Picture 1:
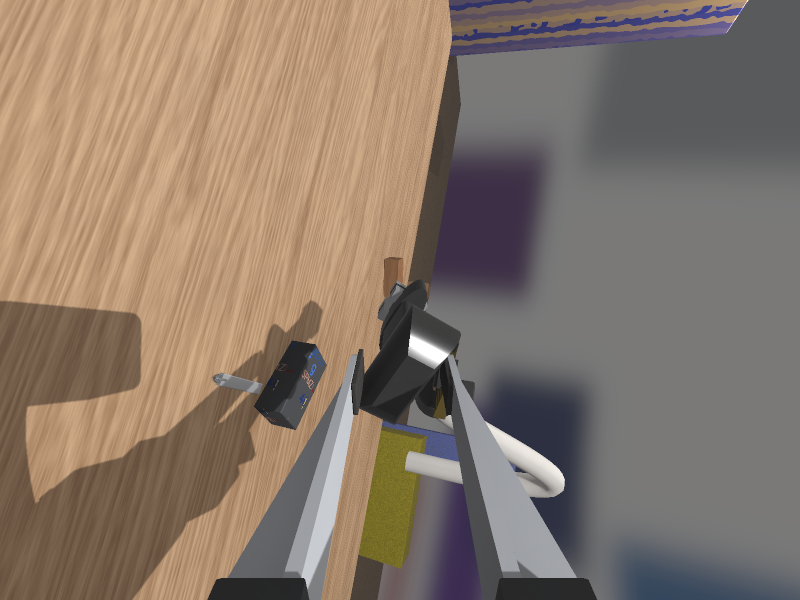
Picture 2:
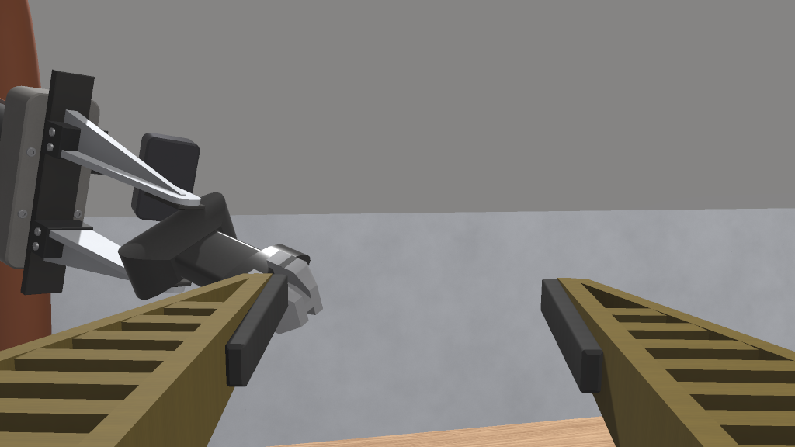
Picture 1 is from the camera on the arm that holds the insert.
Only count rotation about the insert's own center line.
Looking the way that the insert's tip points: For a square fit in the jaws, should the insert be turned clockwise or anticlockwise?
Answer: Anticlockwise
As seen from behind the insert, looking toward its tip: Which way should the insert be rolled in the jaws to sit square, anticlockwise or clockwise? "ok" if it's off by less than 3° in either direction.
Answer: Anticlockwise
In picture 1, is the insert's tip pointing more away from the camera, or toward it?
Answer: Away
